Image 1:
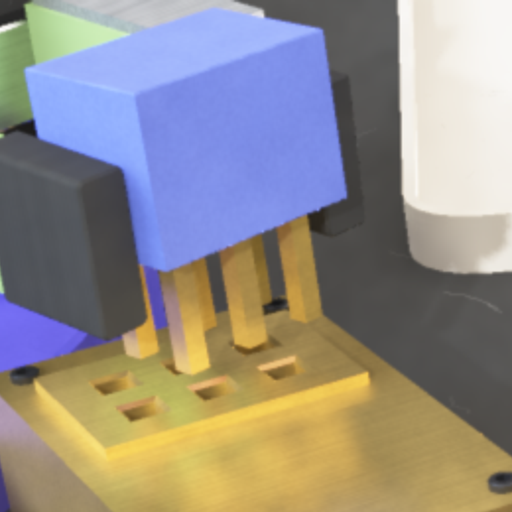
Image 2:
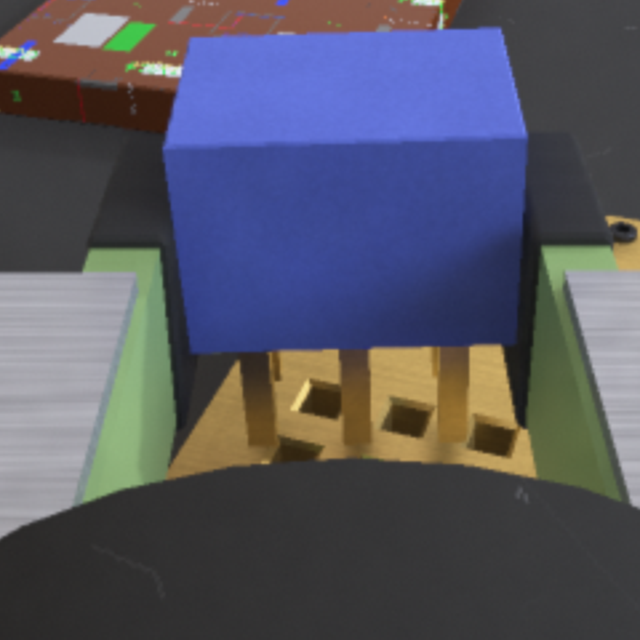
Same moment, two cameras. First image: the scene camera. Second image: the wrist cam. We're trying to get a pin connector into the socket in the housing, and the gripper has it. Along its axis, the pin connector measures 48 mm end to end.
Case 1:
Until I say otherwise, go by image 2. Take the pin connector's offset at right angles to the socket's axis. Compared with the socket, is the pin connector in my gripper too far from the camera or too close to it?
It's too far from the camera.
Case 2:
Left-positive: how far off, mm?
4.5 mm
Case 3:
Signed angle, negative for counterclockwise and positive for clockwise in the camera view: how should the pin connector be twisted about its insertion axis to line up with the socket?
18.9°
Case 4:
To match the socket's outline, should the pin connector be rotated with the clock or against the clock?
with
